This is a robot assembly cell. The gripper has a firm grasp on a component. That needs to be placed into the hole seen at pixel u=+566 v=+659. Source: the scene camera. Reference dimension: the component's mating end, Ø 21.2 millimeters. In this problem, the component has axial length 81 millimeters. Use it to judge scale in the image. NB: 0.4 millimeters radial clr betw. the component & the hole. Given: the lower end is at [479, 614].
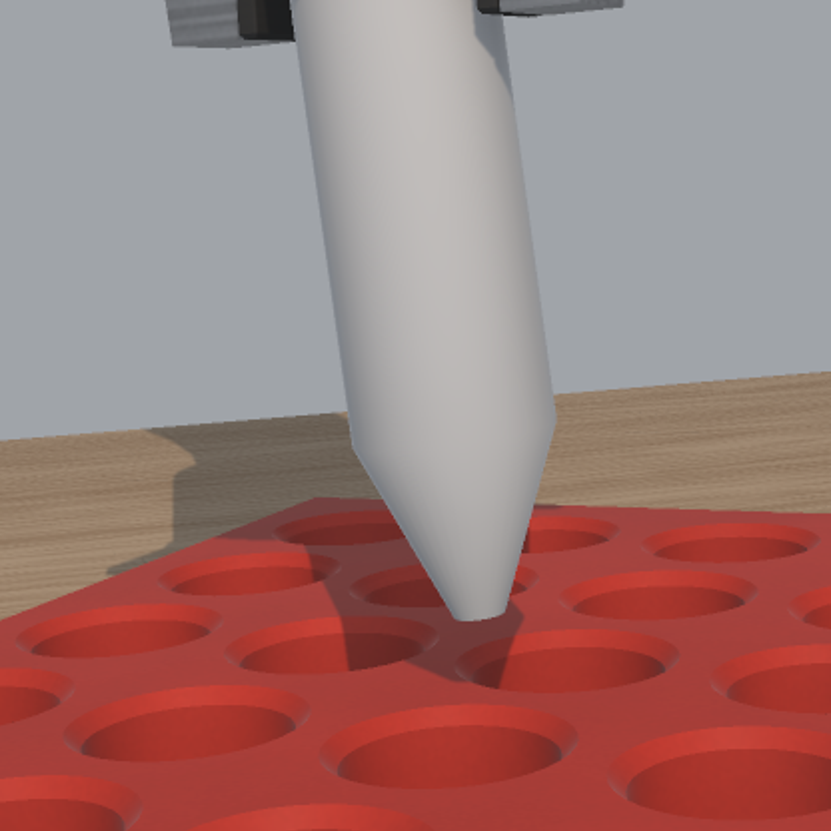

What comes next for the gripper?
Swing the component's top 5 degrees to the right and 2 degrees nearer to the camera, pivoting on its lower end. Shift the component 9.1 mm to the right and 15.3 mm further from the camera. Then guide it straight in.
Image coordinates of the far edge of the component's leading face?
[480, 609]
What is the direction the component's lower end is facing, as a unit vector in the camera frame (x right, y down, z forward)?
[0.13, 0.99, 0.05]
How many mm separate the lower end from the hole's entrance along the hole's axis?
9.6 mm
